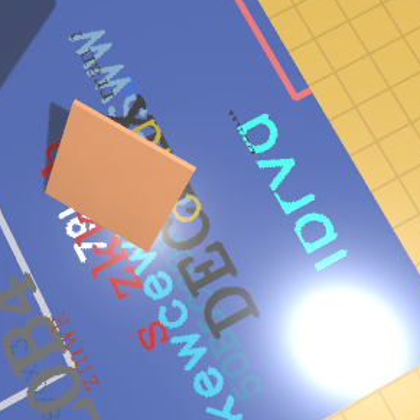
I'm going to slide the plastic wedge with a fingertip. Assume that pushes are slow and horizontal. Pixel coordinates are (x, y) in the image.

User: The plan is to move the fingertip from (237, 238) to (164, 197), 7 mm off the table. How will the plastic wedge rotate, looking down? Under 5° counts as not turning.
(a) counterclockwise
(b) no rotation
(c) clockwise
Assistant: b
